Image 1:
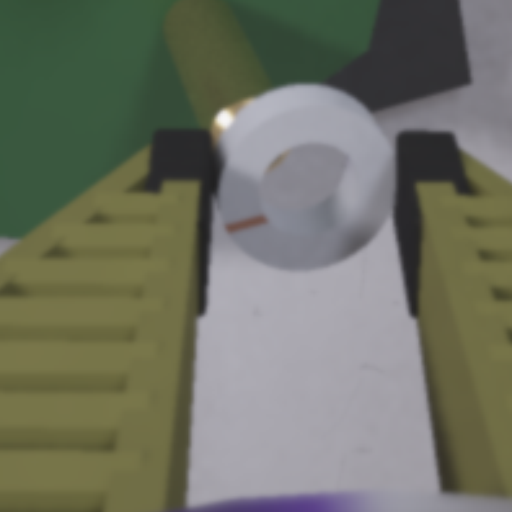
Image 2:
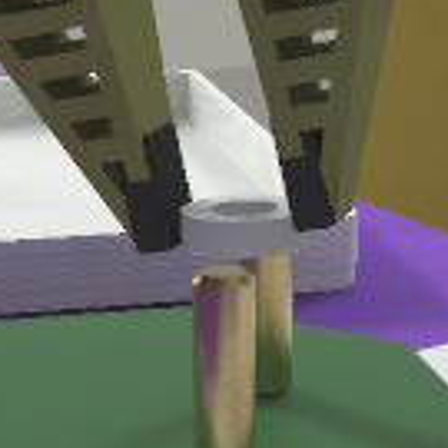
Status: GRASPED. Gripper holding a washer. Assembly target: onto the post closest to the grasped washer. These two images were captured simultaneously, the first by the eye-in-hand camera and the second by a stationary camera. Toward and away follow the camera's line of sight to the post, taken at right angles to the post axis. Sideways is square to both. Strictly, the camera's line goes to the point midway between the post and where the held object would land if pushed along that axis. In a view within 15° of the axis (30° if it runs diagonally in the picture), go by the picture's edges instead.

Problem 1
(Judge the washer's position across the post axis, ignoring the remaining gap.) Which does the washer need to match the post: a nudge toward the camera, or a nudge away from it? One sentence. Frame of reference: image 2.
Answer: It needs a nudge away from the camera.

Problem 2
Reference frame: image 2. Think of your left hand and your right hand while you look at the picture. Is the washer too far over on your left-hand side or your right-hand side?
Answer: It's too far over on the right-hand side.

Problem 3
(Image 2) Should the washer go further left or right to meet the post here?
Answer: left

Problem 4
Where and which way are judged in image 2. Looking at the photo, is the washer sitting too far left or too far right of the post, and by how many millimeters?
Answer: Too far right, 3 mm
